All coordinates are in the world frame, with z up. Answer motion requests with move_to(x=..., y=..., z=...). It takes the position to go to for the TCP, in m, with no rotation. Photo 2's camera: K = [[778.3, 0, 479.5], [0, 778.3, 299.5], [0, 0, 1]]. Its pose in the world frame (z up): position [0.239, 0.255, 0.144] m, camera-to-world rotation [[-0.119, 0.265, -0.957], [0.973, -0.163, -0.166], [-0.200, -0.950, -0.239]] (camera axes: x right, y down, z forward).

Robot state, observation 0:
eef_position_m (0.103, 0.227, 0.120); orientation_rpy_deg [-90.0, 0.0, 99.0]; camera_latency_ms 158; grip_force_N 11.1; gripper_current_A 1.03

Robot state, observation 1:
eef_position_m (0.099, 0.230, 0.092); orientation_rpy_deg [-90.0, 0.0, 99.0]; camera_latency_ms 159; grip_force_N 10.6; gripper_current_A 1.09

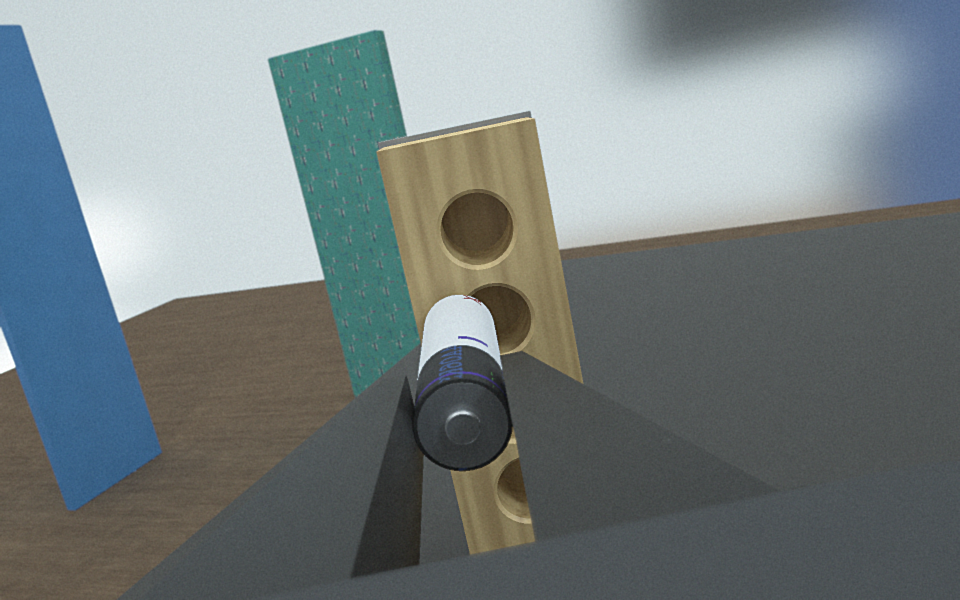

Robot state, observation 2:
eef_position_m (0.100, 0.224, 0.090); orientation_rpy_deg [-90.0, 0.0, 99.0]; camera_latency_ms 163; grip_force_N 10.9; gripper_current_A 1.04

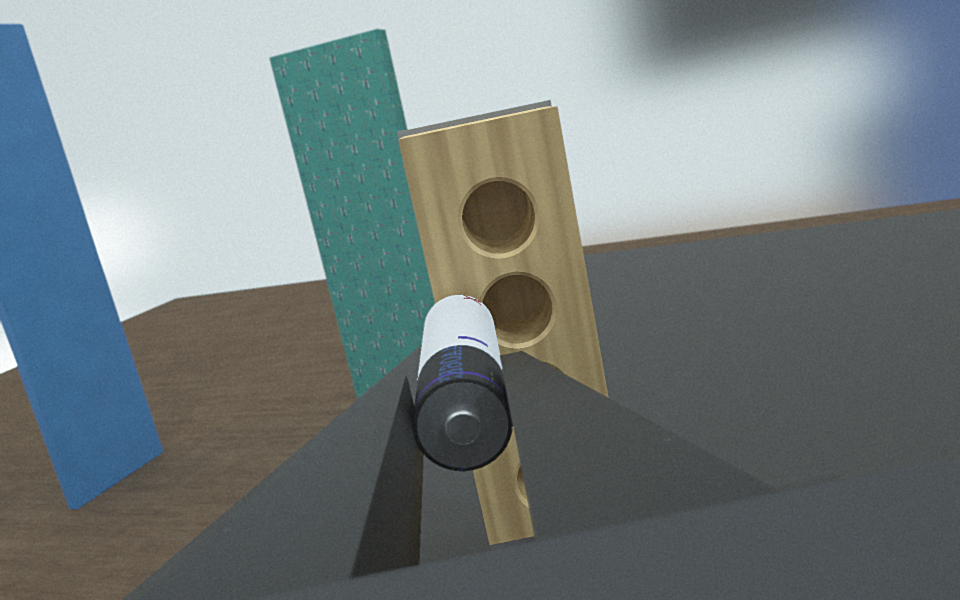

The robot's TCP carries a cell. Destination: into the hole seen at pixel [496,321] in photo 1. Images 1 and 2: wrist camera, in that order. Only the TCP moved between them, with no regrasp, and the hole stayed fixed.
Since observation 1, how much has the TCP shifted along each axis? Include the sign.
(0.001, -0.006, -0.002)

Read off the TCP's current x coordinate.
0.100 m
